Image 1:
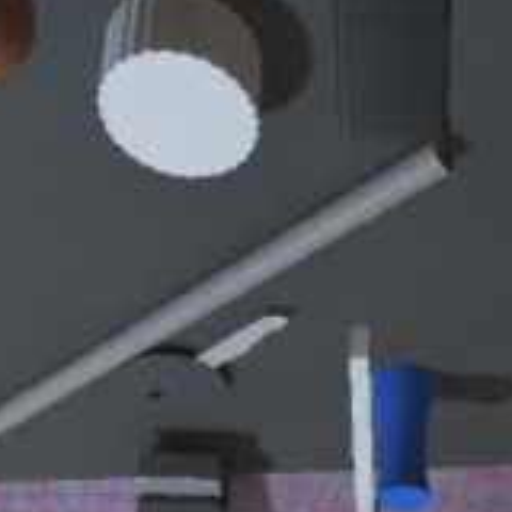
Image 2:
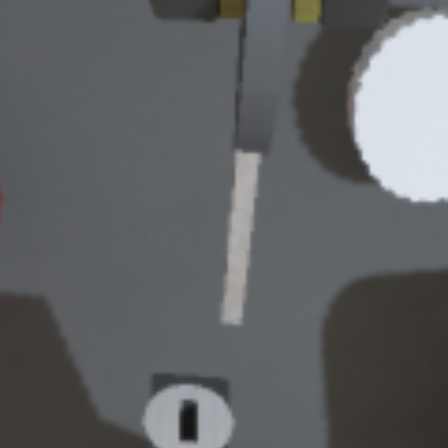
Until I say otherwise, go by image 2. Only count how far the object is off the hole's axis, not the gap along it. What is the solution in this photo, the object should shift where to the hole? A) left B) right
A
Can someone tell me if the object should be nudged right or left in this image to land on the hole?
It should be nudged left.
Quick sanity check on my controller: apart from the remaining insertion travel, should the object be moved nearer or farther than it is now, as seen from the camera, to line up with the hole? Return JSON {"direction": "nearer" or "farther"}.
{"direction": "farther"}
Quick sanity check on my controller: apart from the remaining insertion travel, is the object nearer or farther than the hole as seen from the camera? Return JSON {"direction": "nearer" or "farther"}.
{"direction": "nearer"}
